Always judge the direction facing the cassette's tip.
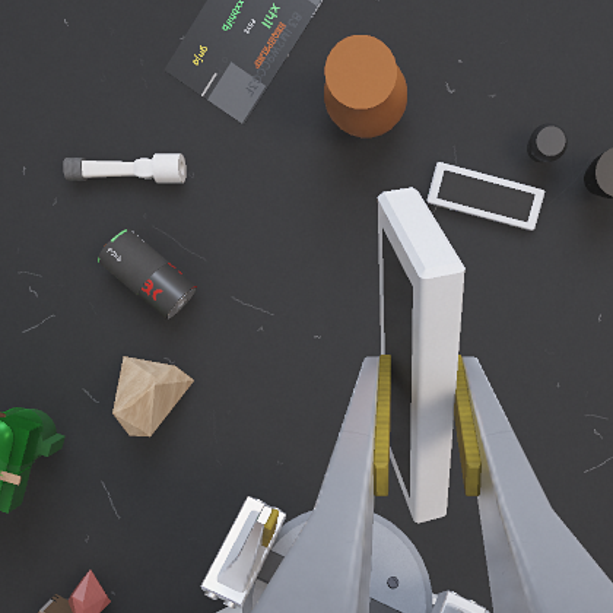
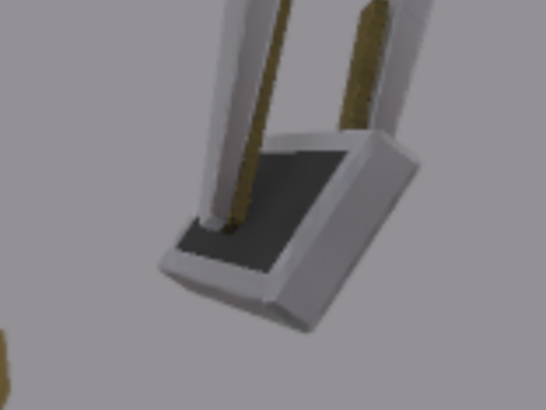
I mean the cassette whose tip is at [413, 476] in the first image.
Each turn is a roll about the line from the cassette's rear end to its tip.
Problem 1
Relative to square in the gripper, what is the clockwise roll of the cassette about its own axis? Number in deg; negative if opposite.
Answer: 17
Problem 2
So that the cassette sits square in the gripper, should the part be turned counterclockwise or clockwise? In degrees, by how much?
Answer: counterclockwise, 17°
